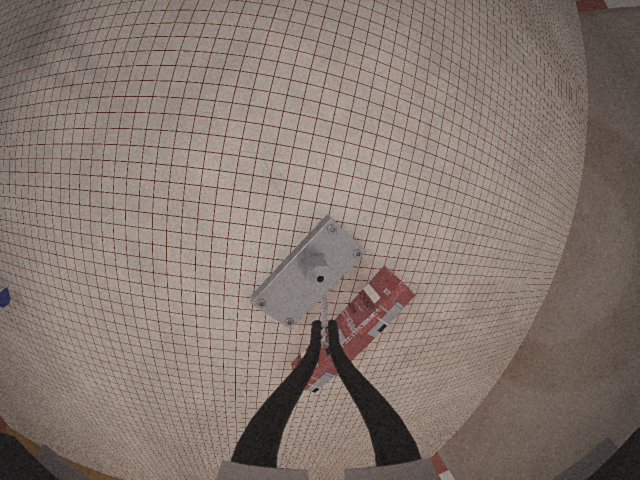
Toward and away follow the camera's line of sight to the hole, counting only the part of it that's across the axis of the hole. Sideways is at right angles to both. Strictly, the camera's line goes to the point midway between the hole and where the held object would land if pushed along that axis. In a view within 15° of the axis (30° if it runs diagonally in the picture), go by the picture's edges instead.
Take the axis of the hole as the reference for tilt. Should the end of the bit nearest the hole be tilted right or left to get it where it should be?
left
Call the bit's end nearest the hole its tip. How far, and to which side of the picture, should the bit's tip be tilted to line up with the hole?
7° to the left
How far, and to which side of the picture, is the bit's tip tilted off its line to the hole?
7° to the right
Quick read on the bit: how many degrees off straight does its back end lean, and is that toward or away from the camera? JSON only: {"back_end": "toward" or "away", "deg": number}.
{"back_end": "toward", "deg": 21}
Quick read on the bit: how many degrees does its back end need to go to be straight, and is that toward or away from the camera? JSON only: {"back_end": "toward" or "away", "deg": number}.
{"back_end": "away", "deg": 21}
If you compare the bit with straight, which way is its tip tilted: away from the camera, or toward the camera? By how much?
Away from the camera, 21 degrees
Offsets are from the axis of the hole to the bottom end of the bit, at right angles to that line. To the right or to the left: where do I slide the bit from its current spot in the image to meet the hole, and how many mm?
To the right, 3.2 mm
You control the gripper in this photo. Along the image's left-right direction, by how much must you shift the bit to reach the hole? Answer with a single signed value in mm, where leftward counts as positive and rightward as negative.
-3.2 mm
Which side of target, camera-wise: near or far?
Far.
